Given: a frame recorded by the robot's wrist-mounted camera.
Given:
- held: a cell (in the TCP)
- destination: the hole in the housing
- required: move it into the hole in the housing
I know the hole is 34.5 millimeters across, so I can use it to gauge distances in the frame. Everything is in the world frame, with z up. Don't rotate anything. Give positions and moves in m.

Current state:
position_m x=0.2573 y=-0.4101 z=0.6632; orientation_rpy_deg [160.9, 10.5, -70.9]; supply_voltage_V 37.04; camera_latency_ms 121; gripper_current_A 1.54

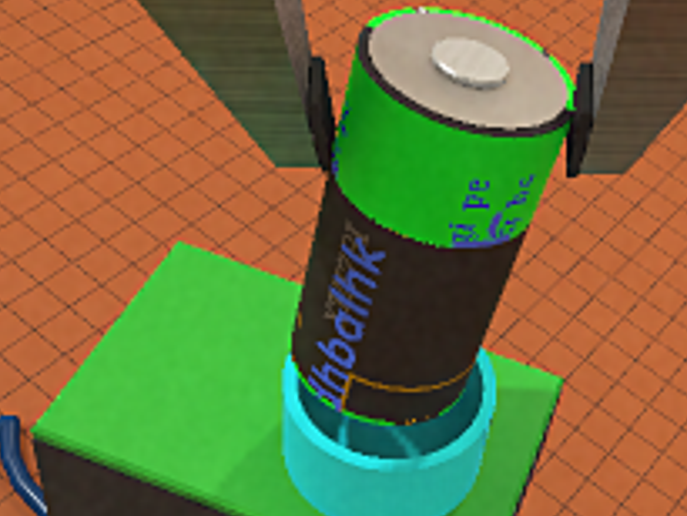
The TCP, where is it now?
x=0.2573 y=-0.4101 z=0.6632

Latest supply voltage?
37.04 V

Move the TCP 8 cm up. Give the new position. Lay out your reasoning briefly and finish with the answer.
Now at x=0.2573 y=-0.4101 z=0.6632
Move by x=0.0000 y=0.0000 z=0.0800
x: 0.2573 + 0.0000 = 0.2573
y: -0.4101 + 0.0000 = -0.4101
z: 0.6632 + 0.0800 = 0.7432
Answer: x=0.2573 y=-0.4101 z=0.7432
